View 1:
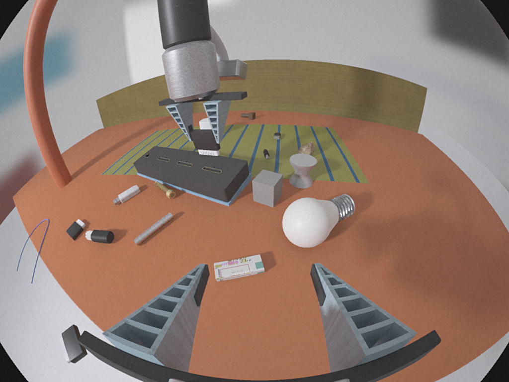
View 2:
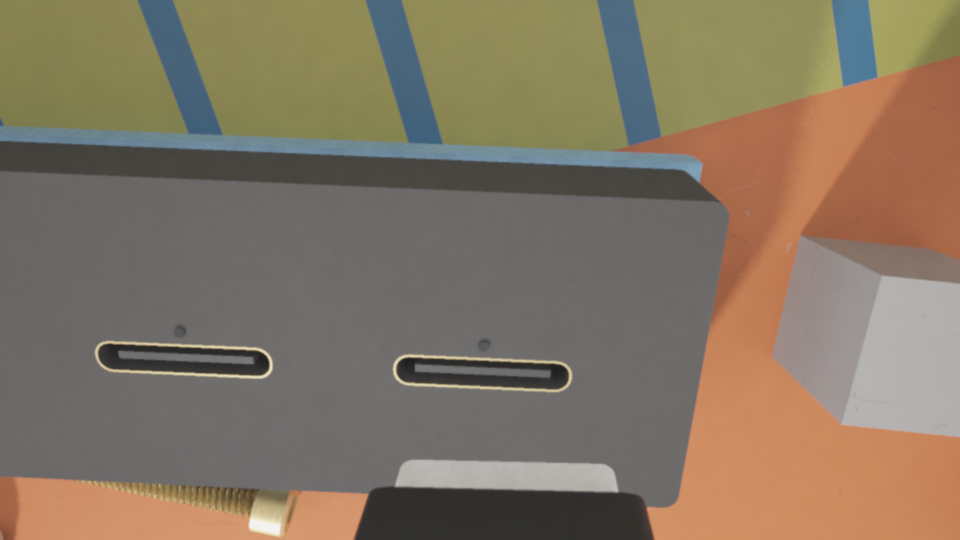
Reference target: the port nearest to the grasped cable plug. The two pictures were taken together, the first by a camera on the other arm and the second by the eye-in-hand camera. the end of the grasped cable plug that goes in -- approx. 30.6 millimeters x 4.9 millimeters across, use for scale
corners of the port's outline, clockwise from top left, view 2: (396, 355), (569, 363), (567, 390), (396, 382)

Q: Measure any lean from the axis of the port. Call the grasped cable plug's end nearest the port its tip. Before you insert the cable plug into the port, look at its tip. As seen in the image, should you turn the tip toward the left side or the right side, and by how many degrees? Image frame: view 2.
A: The left side, 2 degrees

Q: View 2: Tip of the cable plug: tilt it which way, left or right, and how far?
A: 2° to the left
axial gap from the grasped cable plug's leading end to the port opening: 26.7 mm
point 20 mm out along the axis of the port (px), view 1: (208, 157)

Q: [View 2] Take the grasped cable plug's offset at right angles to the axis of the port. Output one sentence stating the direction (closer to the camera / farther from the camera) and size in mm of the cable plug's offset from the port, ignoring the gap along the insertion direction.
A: The cable plug is 0.9 mm farther from the camera.

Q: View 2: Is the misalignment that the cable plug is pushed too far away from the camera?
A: Yes
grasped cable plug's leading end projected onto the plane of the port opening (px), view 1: (213, 170)

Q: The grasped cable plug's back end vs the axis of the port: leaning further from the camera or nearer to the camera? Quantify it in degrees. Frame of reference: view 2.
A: 1° nearer
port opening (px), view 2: (482, 373)
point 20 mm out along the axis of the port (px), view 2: (479, 440)
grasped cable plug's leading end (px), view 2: (506, 475)
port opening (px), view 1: (211, 169)
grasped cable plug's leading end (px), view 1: (209, 154)
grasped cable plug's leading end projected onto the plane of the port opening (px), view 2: (504, 378)

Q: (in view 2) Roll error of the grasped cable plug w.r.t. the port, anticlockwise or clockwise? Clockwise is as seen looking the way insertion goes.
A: anticlockwise

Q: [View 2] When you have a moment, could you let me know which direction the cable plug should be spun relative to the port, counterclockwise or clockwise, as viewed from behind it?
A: Clockwise
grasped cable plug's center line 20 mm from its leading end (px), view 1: (205, 140)

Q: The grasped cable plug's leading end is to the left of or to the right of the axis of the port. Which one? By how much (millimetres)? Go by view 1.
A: 2.3 mm right

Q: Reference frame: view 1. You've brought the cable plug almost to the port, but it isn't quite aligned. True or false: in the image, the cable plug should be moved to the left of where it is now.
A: True

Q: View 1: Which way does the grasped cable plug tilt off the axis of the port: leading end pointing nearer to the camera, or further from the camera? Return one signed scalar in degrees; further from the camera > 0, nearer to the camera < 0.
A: -2

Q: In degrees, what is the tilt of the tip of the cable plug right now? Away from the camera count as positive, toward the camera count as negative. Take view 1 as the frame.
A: -2°

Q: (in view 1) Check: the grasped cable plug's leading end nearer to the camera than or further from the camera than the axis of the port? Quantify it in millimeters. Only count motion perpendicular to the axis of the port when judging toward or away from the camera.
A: 3.4 mm nearer
